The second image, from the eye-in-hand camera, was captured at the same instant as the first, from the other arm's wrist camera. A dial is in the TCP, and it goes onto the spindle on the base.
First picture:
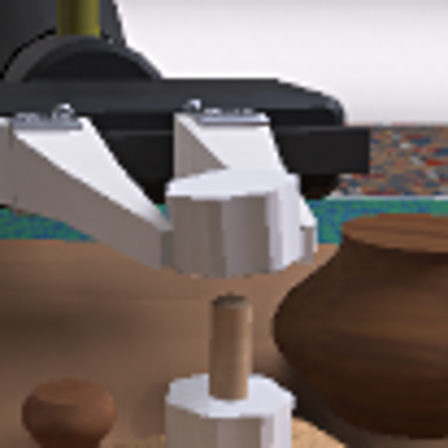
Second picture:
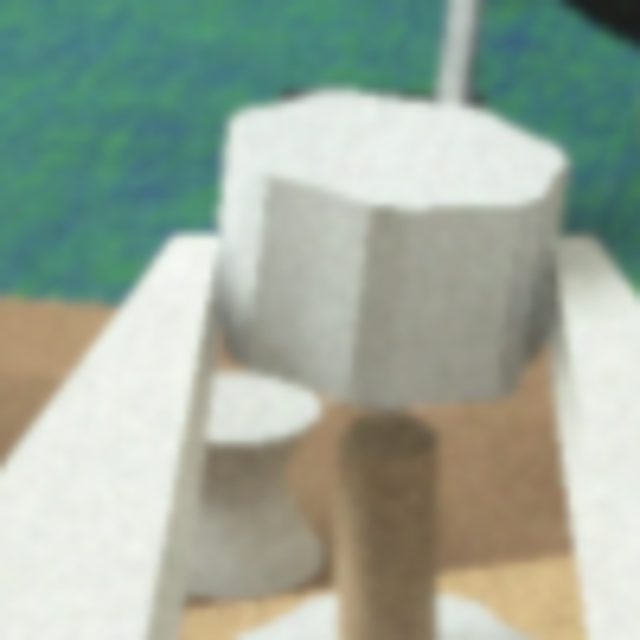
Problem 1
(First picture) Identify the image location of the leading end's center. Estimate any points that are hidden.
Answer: [236, 260]
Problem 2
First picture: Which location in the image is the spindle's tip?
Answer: [231, 298]
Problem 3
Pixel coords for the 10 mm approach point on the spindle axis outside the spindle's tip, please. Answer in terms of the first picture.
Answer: [233, 244]
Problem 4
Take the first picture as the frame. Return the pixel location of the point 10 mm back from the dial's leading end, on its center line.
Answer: [231, 205]
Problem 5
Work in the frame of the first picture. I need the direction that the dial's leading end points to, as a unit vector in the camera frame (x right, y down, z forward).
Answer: [0.11, 0.95, 0.30]
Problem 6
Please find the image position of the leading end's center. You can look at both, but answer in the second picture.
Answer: [375, 341]
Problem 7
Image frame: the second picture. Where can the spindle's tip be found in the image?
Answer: [388, 426]
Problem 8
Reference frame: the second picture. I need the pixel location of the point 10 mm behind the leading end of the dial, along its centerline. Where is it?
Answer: [391, 204]
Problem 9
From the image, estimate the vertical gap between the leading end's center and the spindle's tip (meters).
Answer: 0.0067
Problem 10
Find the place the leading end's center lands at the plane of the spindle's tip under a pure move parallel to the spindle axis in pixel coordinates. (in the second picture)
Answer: [375, 432]
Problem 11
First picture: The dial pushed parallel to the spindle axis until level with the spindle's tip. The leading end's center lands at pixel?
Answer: [234, 297]
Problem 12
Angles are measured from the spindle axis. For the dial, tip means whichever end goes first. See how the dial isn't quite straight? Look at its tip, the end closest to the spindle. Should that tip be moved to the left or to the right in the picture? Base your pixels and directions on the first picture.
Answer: Left
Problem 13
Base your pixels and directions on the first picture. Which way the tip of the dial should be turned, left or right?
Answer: It should be turned to the left.
